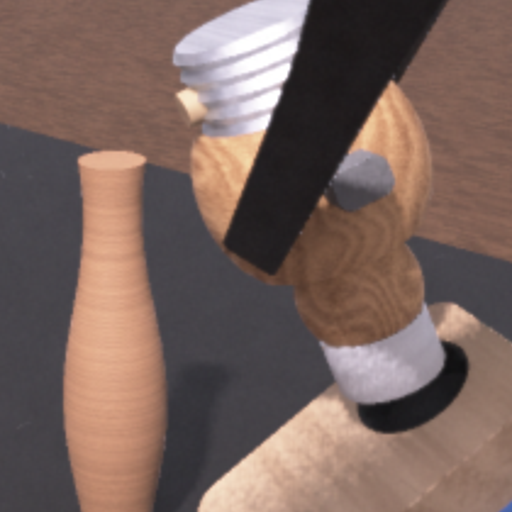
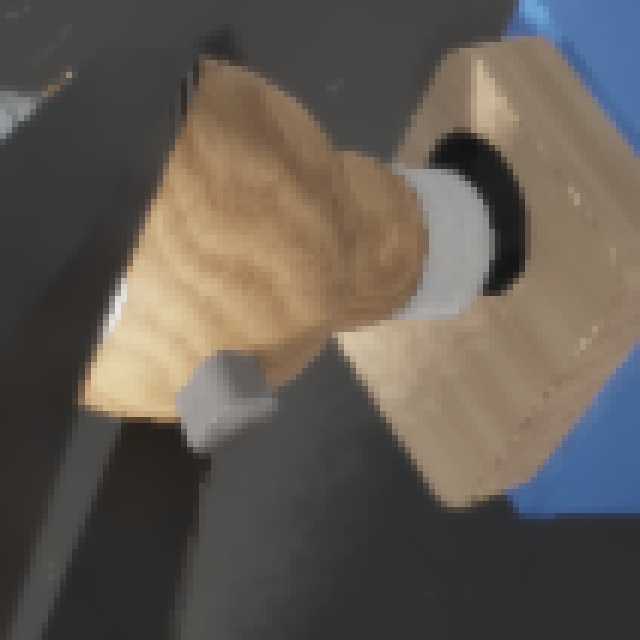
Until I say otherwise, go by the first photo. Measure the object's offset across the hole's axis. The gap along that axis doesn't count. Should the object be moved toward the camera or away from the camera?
away from the camera
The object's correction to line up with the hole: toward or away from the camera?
Away
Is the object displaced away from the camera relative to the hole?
No
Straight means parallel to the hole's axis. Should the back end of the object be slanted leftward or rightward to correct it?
It should be slanted leftward.
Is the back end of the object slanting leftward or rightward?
It slants rightward.
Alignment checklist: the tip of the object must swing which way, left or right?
right
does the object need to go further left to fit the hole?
no
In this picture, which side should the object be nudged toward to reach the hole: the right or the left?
It should be nudged toward the right.
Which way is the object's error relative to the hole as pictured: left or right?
Left
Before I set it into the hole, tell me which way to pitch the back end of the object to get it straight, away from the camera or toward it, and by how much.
Toward the camera by 9.5°
